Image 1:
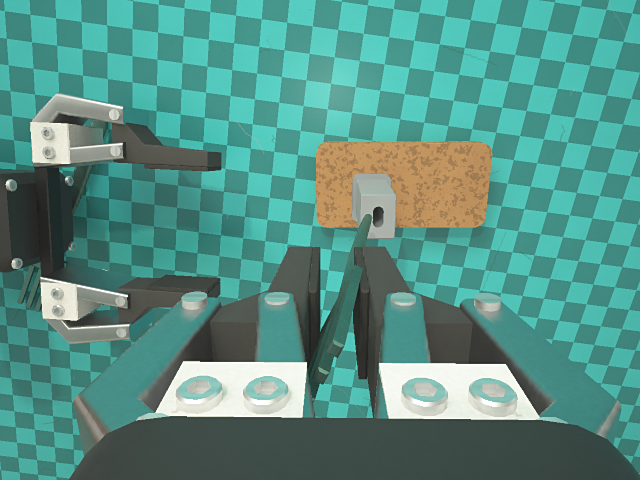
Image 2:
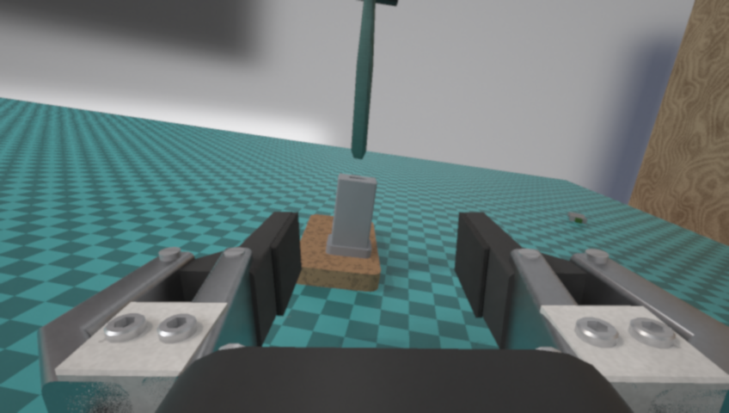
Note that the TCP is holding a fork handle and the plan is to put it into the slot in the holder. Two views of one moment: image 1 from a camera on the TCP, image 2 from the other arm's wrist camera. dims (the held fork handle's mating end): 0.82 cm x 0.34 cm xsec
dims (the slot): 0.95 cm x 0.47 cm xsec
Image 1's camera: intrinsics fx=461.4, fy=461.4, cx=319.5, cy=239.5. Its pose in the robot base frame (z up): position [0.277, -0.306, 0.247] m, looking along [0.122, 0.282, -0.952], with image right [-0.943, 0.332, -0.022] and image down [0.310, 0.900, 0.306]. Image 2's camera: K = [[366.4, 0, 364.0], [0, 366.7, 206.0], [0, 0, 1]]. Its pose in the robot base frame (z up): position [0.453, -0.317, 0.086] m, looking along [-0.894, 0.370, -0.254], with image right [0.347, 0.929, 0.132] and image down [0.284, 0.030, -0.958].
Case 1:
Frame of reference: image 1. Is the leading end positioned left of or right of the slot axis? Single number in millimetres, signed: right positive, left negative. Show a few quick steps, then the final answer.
Leading end at [366, 220], slot at [378, 217]
Gap along the axis ≈ 11.2 mm
Pushed straight in, it lands at [364, 214]
Its miss has a component of 12.4 px left
Scale that way ≈ 2.29 px/mm
Offset = 12.4 / 2.29 = 5.4 mm
So: -5.4

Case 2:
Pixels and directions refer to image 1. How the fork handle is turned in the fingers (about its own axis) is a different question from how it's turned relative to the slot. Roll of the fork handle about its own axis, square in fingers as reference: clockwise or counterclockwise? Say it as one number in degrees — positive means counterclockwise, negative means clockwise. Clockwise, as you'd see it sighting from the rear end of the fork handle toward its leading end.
-25

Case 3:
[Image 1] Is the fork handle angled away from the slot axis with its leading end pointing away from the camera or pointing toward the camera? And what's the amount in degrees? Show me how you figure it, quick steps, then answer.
Leading end at [366, 220]
50 mm back along its center line: [355, 254]
If it were straight, that would be at [377, 263]
The difference has a component of 14.7 px toward the camera
At about 3.0 px/mm, that's 14.7 / 3.0 = 4.9 mm
Its rear end leans asin(4.9 / 50) = 6° that way, so its leading end points away from the camera
So: Away, 6°

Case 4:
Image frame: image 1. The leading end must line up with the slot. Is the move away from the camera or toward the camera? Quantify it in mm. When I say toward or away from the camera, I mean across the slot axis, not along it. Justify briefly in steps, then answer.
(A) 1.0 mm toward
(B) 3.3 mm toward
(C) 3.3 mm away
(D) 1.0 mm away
Image 1: leading end at [366, 220], slot at [378, 217]
Image 2: leading end at [358, 158], slot at [357, 178]
Let g be the gap along the axis, d the offset away from image 1's camera, and s the offset to the right in image 1
s ≈ -5.4 mm
In image 1 it looks -0.3 mm out along the axis: 0.28 g + 0.96 d + 0.05 s = -0.3
In image 2 it looks 9.9 mm out along the axis: 0.98 g + 0.06 d + 0.17 s = 9.9
Solving: g = 11.2 mm, d = -3.3 mm
So: C

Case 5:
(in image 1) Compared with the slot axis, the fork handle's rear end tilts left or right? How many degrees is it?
Left, 7°

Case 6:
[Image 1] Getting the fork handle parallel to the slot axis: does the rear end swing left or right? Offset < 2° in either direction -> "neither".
Right

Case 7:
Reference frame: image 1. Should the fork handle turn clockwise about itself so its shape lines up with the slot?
No

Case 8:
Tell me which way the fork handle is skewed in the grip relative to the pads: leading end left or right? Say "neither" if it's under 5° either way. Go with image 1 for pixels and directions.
Right
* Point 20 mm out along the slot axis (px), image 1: [383, 230]
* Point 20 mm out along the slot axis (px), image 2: [362, 140]
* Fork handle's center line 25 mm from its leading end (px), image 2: [361, 107]
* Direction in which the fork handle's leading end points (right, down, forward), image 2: [-0.08, 0.92, 0.39]
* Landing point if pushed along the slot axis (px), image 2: [355, 180]
